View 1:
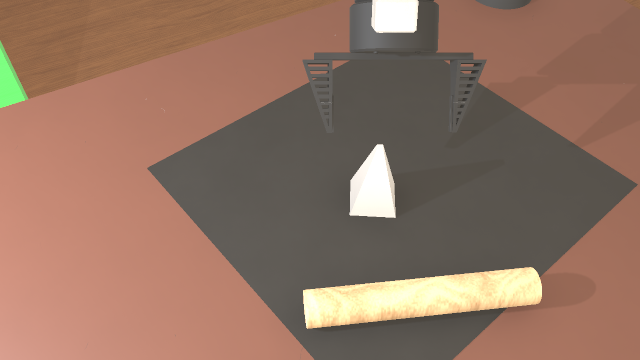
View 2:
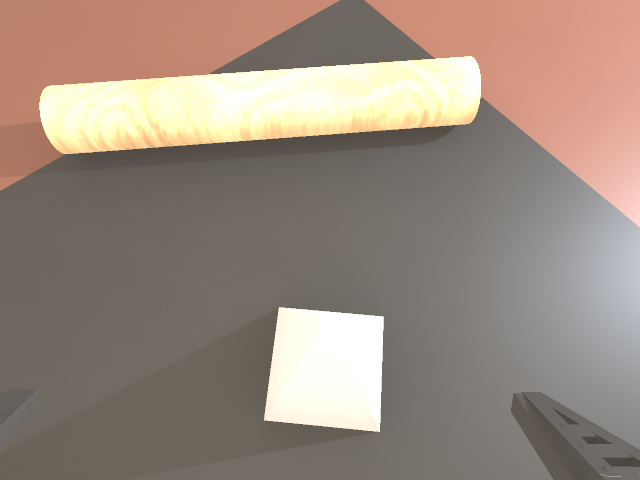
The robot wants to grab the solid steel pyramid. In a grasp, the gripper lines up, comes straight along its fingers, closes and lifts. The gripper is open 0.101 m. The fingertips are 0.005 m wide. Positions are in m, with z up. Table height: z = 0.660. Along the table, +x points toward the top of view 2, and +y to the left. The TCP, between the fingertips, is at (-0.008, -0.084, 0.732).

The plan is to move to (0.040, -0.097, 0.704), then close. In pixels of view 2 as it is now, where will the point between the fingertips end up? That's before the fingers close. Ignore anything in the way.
(331, 244)

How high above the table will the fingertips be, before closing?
0.044 m

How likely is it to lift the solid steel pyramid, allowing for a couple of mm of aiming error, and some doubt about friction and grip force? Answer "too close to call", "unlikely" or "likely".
too close to call

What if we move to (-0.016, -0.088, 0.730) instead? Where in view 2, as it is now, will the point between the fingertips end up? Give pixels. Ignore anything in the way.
(294, 440)

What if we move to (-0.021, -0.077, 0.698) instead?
(258, 457)

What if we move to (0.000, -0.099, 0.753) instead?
(350, 344)

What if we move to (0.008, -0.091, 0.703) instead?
(312, 346)

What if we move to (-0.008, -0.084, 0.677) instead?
(292, 409)

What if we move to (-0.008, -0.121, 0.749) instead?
(471, 394)

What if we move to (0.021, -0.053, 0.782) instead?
(20, 154)
